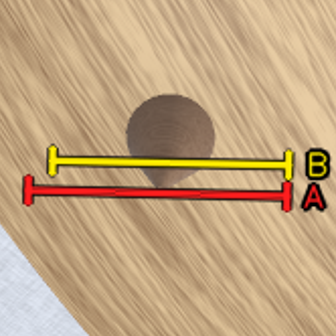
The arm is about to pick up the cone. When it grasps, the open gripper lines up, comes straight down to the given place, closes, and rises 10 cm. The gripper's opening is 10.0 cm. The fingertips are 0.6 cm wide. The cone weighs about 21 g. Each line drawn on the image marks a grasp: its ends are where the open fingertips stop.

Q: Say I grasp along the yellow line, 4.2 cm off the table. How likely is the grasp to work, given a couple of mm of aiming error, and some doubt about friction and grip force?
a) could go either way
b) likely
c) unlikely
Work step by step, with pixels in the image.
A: Open fingertips: (52, 160) and (288, 165)
Way in: clear.
The fingers overlap it by 2.5 cm from their tips.
Width at the pads: 1.6 cm
Once gripped, the pads press on it about 15° from head-on.
Weight: about 21 g
Center of mass: (168, 148), 0.1 cm horizontally from the middle of where it's gripped
The pads can hold that.
Answer: b
